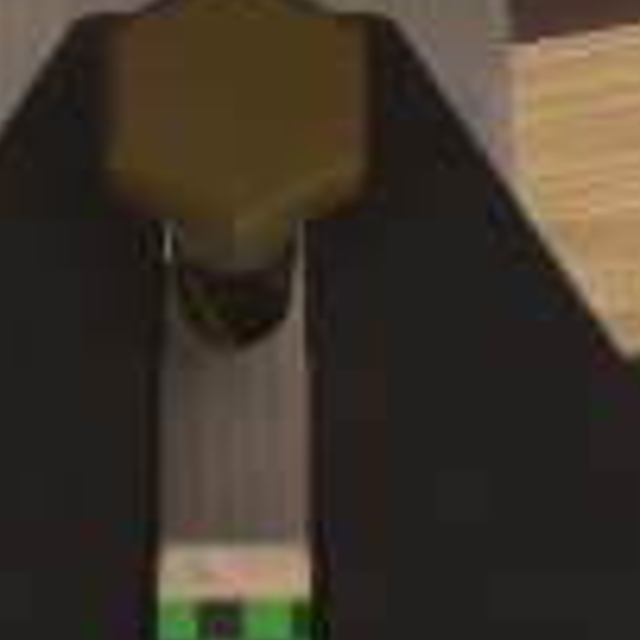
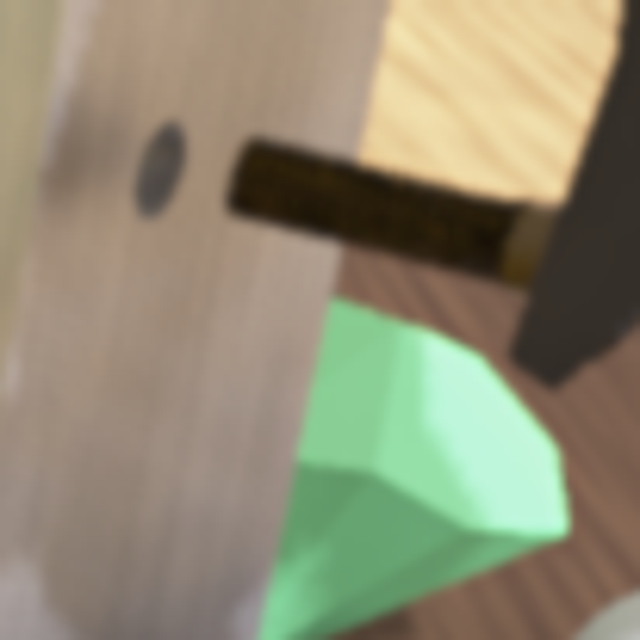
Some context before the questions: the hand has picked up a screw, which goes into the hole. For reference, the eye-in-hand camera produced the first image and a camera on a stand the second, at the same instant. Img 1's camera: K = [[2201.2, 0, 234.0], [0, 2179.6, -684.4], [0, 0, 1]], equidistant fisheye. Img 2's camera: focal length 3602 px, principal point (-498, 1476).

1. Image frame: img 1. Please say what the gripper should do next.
Swing the screw's back end 8° to the right, pivoting on its leading end. Shift the screw 1 mm toward the top of the picture. Then slide it straight in.
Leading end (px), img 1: (234, 297)
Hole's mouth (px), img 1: (218, 296)
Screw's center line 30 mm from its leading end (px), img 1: (234, 157)
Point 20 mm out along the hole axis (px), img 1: (275, 229)
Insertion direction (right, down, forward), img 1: [-0.14, 0.57, 0.81]
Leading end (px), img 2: (240, 175)
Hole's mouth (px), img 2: (160, 170)
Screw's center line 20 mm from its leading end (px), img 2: (511, 243)
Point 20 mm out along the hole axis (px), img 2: (410, 236)
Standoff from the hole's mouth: 6 mm
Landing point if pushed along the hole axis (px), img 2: (163, 155)
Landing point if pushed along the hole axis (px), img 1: (218, 315)
